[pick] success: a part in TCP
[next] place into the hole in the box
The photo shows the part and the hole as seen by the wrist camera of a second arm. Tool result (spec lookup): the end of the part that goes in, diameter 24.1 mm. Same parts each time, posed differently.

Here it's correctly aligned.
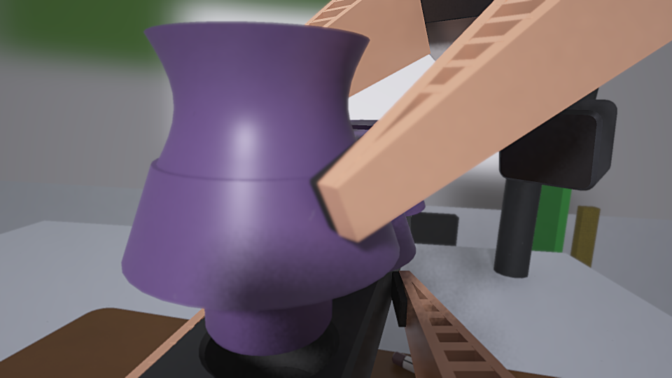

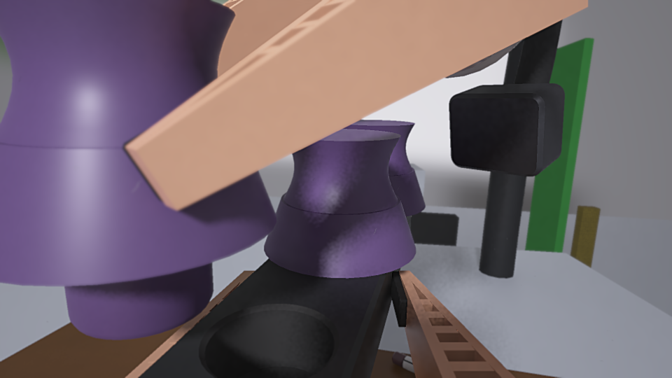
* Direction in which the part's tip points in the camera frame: [-0.03, 0.97, 0.24]

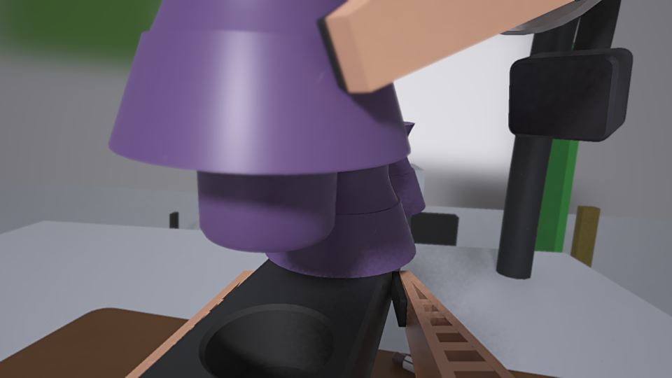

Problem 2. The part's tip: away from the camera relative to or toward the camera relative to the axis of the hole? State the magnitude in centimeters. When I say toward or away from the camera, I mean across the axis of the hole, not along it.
0.0 cm
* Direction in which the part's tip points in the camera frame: [-0.05, 0.96, 0.28]

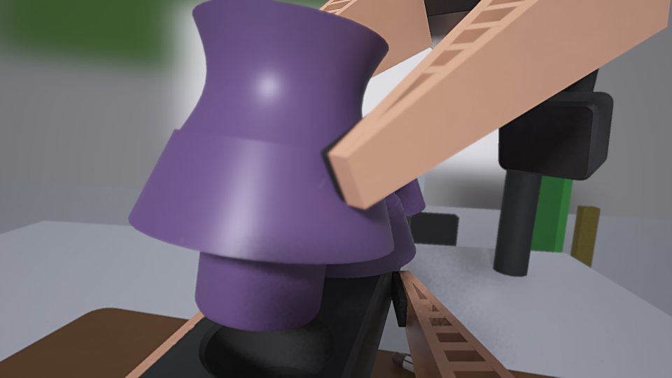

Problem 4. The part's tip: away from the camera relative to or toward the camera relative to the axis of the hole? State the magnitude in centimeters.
Away, 0.1 cm
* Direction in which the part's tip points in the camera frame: [-0.14, 0.99, 0.09]

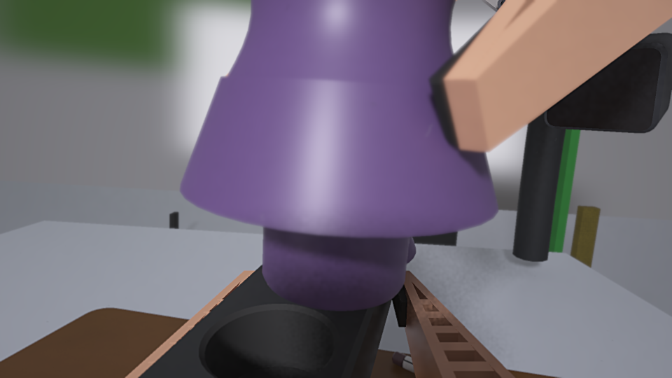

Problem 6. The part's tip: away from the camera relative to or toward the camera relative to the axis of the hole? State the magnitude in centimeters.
Toward, 0.8 cm
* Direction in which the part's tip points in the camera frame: [-0.06, 0.97, 0.23]

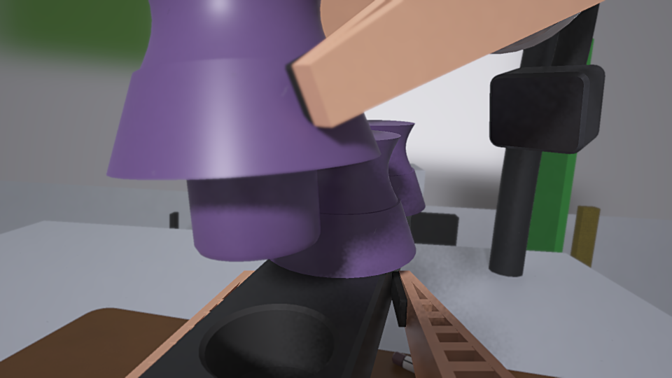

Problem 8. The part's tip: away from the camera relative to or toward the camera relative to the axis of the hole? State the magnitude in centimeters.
Away, 0.4 cm
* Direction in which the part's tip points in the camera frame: [0.05, 0.98, 0.17]

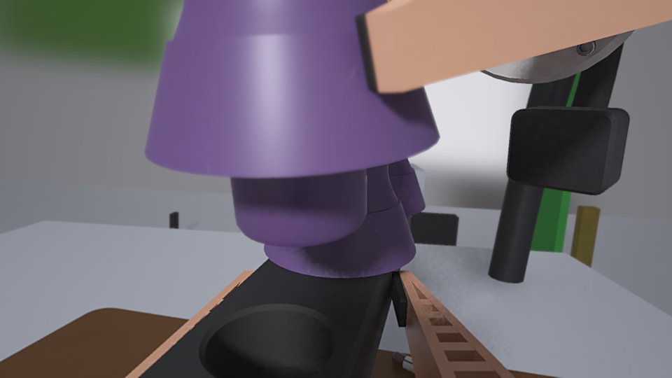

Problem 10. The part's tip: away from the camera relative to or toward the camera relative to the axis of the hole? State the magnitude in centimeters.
Away, 0.1 cm
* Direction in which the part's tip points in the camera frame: [0.04, 0.94, 0.34]

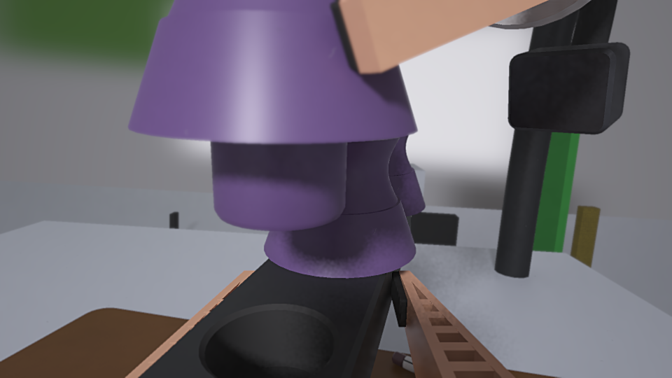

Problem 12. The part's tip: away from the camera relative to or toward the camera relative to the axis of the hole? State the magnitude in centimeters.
Away, 0.2 cm
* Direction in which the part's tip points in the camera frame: [-0.02, 0.97, 0.25]
